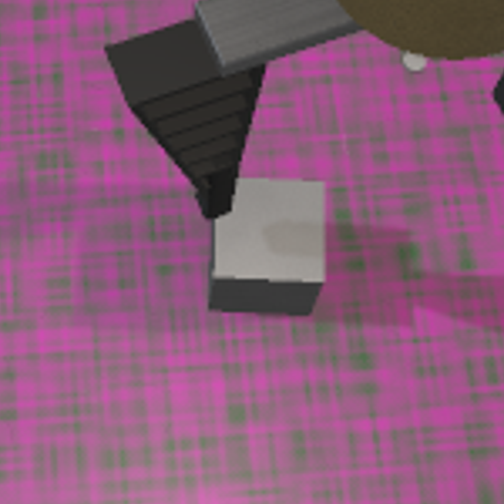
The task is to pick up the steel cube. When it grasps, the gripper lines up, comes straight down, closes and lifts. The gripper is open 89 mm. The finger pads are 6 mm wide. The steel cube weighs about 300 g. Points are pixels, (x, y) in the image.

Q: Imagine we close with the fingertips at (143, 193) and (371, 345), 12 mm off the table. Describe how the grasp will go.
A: It's held firmly, and lifts cleanly.
